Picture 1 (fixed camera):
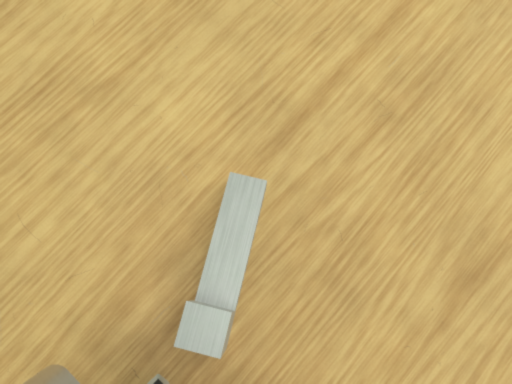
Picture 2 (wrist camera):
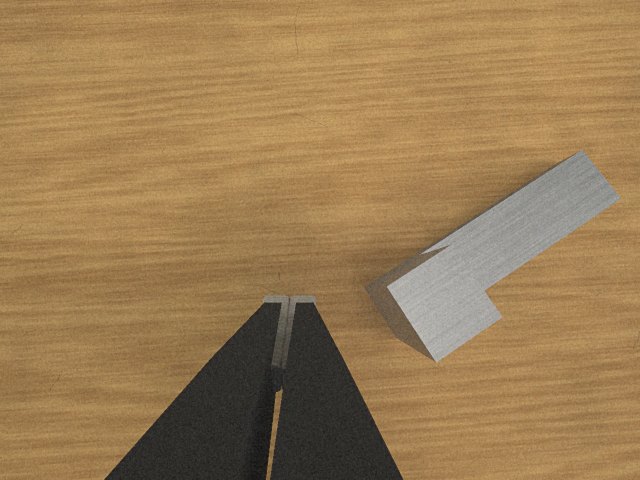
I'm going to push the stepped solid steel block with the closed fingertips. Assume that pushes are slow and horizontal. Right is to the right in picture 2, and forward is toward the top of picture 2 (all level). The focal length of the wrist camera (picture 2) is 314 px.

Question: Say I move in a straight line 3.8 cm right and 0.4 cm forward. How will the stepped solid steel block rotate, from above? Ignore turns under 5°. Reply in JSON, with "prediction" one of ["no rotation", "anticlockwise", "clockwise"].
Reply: {"prediction": "no rotation"}

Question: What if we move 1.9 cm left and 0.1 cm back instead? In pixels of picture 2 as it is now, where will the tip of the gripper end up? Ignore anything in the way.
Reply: [240, 308]

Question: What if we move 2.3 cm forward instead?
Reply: [291, 247]
